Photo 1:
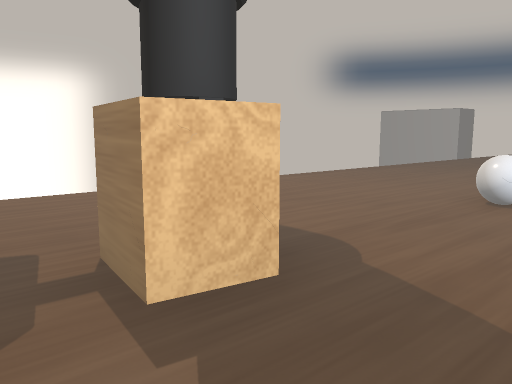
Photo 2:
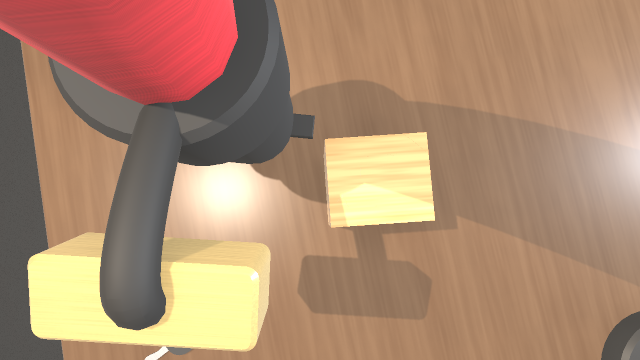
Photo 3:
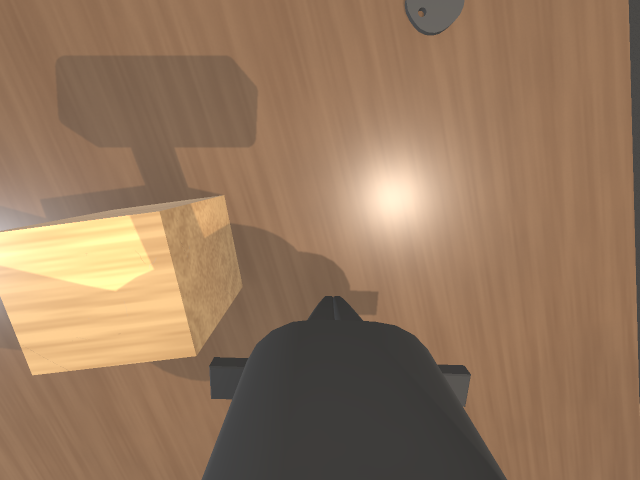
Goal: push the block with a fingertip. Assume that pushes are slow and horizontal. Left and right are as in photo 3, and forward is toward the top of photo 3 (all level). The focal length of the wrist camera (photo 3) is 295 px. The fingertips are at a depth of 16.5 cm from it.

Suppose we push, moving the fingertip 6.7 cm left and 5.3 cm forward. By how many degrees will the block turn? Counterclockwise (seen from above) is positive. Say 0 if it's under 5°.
22
